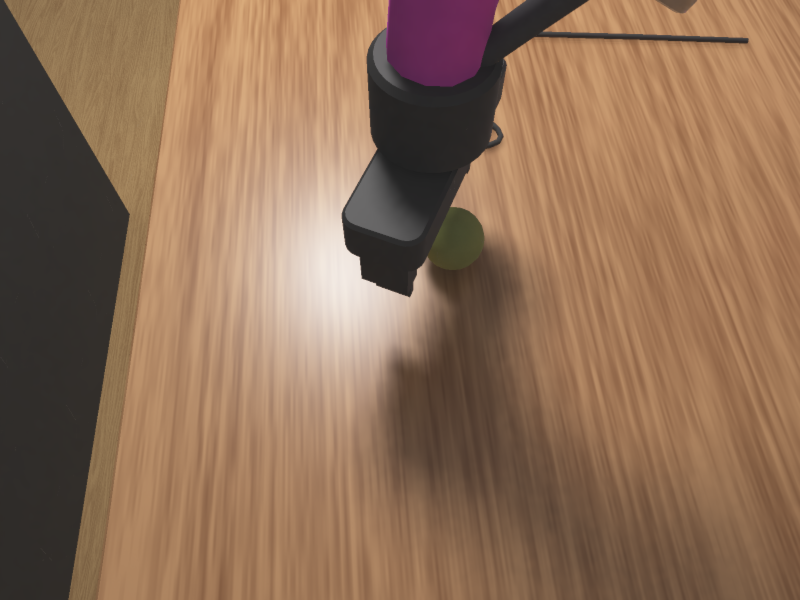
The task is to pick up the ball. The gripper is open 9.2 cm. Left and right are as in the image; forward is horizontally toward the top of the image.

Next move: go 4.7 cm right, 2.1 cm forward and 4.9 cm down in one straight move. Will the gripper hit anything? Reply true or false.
true
